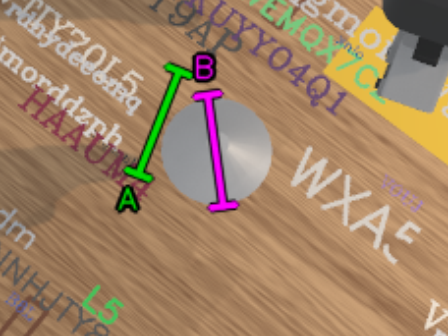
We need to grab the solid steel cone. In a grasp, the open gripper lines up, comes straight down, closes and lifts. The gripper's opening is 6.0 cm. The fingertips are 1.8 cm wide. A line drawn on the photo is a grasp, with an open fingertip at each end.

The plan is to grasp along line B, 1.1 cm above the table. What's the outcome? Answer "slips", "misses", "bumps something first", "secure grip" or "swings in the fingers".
slips
